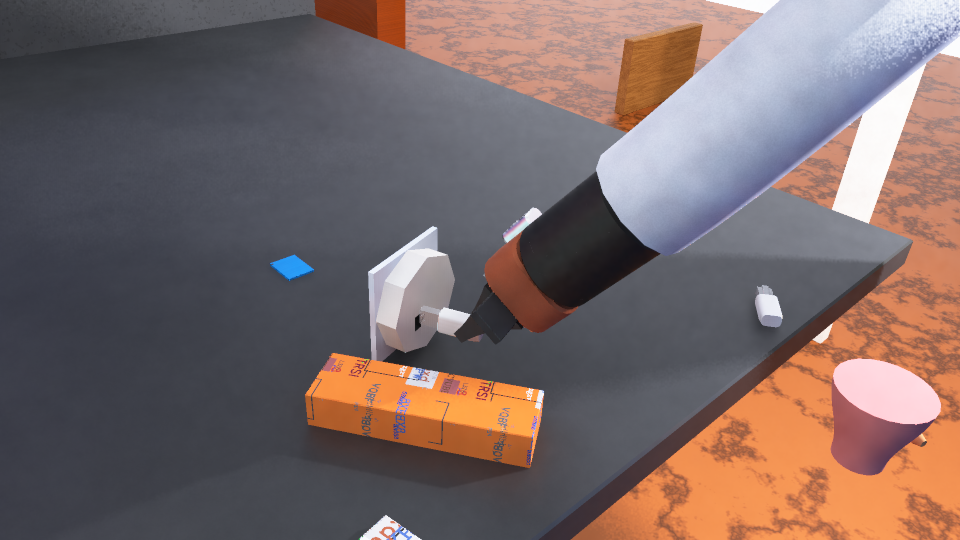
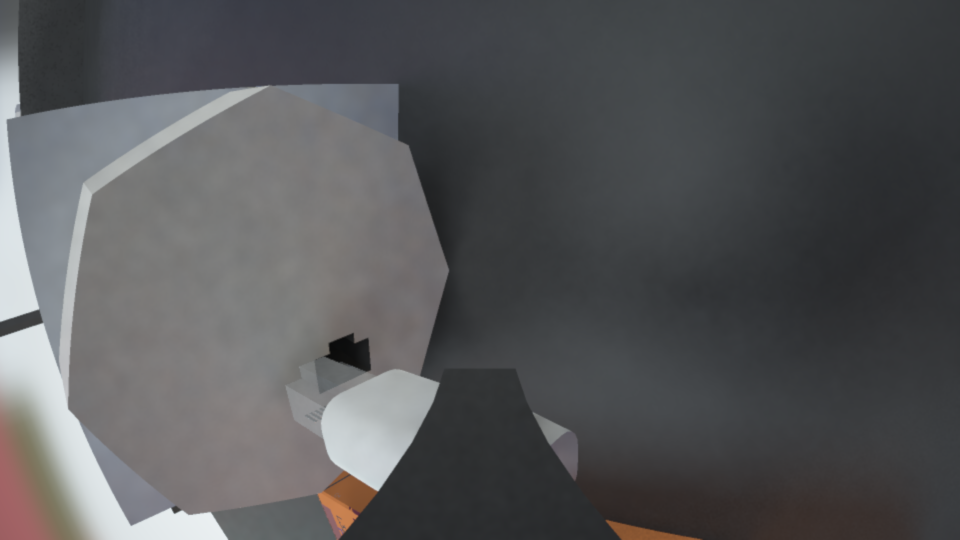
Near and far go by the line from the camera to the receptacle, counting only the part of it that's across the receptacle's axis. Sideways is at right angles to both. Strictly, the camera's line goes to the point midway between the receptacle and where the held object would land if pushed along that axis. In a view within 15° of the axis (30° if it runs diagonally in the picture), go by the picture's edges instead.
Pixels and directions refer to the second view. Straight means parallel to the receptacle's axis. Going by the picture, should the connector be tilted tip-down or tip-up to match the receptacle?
tip-up
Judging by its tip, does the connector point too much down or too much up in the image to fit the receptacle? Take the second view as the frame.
down
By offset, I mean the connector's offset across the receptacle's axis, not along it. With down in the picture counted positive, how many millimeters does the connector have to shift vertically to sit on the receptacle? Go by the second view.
-7 mm
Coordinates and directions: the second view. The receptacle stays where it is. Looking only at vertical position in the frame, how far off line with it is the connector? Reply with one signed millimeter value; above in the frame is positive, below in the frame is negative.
-7 mm
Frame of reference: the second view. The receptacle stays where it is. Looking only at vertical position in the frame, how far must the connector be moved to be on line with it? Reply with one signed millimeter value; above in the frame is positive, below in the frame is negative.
+7 mm
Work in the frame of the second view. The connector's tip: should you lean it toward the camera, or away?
toward
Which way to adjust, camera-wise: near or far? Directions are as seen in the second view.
Far.
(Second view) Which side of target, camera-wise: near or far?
Near.
